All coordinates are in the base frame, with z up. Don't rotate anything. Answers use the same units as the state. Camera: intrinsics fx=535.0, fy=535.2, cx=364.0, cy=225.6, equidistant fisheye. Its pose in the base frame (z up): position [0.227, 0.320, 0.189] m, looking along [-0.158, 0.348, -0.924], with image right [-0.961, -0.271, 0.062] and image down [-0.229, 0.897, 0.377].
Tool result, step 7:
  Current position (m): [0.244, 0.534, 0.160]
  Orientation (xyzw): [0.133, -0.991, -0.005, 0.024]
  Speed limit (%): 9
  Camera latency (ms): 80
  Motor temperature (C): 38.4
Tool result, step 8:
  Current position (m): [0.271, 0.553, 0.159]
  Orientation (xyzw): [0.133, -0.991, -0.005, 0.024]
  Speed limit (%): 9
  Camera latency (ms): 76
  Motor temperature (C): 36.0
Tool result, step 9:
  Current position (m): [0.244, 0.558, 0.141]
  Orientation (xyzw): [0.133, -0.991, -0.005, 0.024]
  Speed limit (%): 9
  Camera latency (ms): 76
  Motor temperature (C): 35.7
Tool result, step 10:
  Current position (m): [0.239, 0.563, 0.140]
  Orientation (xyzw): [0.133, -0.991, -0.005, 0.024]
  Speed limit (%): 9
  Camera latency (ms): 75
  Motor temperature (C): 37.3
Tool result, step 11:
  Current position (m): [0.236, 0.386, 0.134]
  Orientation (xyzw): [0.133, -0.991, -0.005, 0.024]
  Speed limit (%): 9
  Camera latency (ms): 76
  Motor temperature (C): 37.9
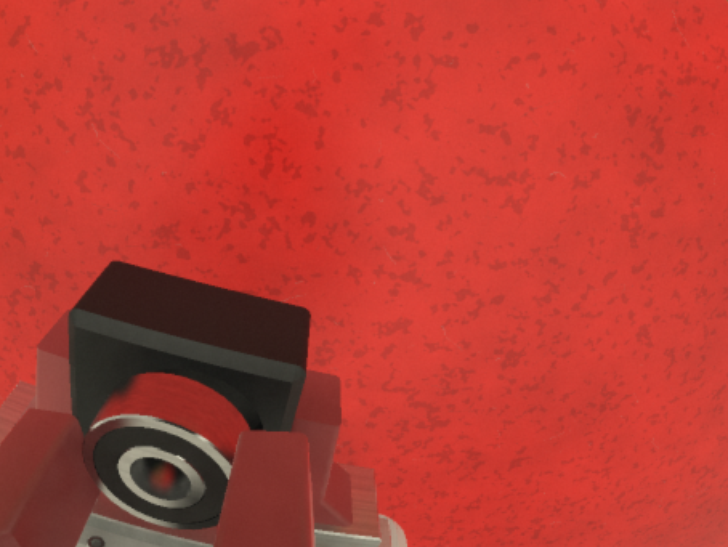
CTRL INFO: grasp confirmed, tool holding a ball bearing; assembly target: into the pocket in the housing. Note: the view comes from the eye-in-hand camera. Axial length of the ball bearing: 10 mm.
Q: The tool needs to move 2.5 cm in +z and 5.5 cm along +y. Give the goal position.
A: [0.236, 0.441, 0.159]

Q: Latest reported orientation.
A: [0.133, -0.991, -0.005, 0.024]
